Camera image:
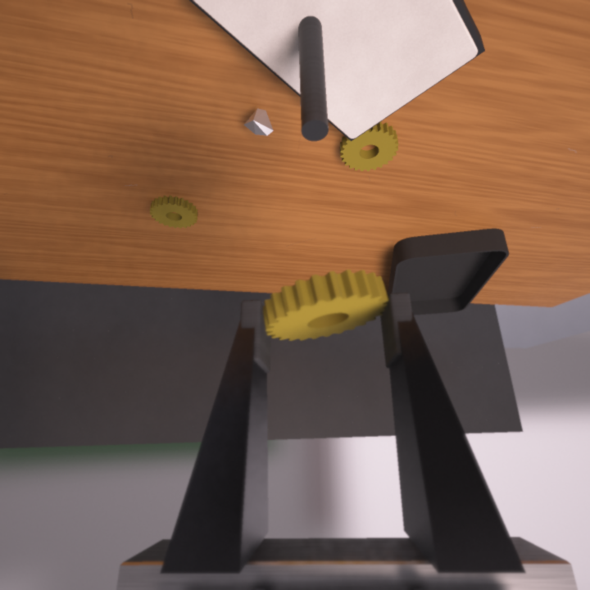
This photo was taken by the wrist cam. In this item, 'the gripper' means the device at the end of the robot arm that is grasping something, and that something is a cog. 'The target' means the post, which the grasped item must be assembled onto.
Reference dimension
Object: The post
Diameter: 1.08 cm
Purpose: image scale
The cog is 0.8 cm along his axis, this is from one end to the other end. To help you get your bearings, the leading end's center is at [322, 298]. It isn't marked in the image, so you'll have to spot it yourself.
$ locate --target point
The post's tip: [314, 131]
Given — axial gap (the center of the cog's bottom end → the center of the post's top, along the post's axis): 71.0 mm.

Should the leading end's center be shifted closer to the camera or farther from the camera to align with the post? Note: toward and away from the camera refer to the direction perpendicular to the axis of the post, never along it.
Farther
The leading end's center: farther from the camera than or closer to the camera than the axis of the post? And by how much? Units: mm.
1.8 mm closer
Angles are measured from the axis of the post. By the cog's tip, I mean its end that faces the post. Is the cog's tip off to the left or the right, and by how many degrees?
The left, 10.1°
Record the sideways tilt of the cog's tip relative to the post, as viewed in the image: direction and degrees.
Left, 10.1°
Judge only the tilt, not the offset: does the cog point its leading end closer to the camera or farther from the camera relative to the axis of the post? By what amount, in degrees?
0.5° farther
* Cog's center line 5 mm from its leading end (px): [326, 312]
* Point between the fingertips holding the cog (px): [324, 308]
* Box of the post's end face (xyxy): [301, 120, 328, 141]
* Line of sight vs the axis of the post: 44.8°
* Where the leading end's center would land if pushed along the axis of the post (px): [314, 127]
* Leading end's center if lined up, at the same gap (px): [322, 300]
